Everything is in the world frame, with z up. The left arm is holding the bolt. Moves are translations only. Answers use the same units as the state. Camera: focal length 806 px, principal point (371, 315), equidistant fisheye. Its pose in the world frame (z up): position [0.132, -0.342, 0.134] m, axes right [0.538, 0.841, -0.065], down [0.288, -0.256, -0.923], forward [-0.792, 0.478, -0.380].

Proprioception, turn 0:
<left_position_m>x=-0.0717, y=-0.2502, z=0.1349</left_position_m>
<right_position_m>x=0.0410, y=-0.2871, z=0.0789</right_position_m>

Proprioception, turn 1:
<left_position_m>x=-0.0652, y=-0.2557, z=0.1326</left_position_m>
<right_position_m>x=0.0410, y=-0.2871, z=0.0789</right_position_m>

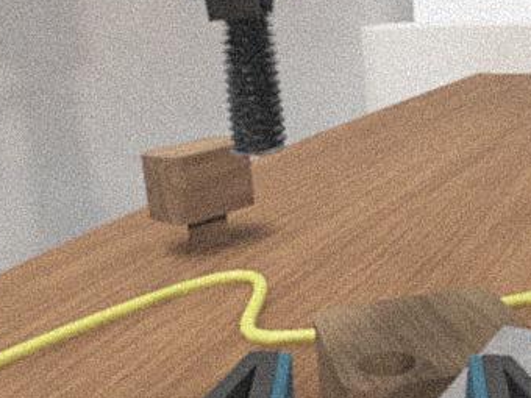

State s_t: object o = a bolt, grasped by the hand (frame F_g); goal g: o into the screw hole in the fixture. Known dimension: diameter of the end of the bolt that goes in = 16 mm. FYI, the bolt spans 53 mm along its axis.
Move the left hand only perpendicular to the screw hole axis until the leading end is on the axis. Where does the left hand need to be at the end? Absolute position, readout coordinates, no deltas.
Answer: x=-0.0457, y=-0.2318, z=0.1326
